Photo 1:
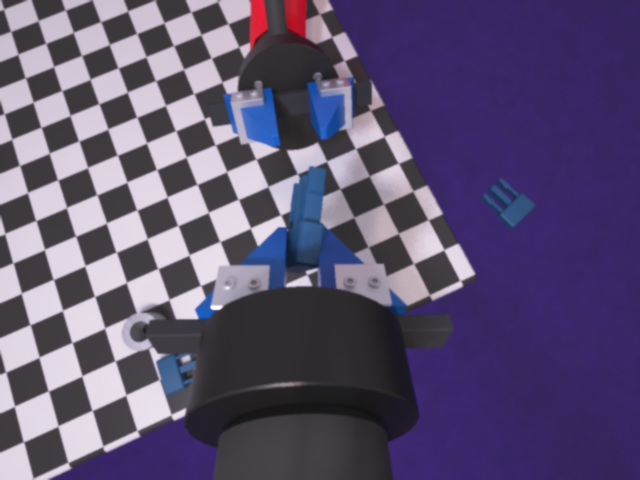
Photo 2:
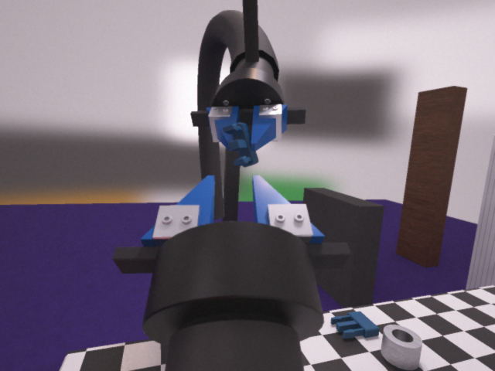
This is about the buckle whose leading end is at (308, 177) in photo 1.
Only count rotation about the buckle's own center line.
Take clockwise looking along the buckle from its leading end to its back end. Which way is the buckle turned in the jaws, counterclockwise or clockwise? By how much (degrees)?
17 deg counterclockwise
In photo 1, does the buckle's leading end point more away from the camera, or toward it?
Away
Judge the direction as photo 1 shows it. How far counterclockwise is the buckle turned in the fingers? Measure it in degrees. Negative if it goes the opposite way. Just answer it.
-17
